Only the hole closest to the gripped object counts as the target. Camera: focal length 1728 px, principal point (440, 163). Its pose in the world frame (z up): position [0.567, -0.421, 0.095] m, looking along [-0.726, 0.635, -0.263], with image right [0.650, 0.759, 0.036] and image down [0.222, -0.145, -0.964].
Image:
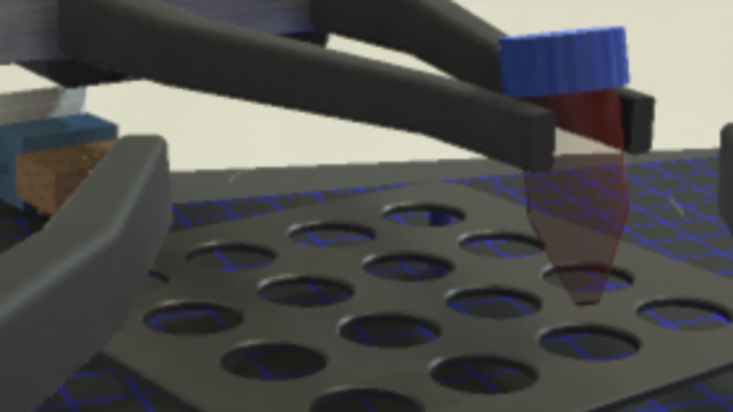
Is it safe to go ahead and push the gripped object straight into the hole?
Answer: No. Tilt the gripped object's tail end 8.8° to the right and 8.7° nearer to the camera, pivoting on its leading end. Shift the gripped object 1 mm to the right and 4 mm further from the camera. Then push it straight in.
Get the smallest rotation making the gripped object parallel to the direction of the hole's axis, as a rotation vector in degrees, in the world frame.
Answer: [0, 12, 0]
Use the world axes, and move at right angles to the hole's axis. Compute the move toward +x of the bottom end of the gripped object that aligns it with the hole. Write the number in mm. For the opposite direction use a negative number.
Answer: -2
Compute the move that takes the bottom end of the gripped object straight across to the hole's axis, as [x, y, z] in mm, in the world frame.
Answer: [-2.2, 3.3, 0.0]
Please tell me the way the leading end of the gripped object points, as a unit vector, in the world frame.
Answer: [0.21, 0.00, -0.98]
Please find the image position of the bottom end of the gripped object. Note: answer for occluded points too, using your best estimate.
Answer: (586, 303)
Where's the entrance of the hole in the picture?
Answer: (588, 340)
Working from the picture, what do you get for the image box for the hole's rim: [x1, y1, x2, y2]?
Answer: [538, 322, 639, 359]
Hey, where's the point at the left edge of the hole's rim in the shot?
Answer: (538, 337)
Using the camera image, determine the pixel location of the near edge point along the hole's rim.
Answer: (587, 359)
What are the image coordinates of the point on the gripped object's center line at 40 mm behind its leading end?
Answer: (563, 54)
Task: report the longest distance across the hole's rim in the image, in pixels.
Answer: 101 px
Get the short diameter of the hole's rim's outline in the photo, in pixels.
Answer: 36 px
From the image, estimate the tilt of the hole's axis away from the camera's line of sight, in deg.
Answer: 69.2°
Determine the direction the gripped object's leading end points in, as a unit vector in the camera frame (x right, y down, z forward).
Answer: [0.10, 0.99, 0.10]
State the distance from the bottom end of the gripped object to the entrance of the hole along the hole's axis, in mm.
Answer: 8 mm
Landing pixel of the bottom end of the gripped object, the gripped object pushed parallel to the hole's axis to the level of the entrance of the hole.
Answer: (584, 349)
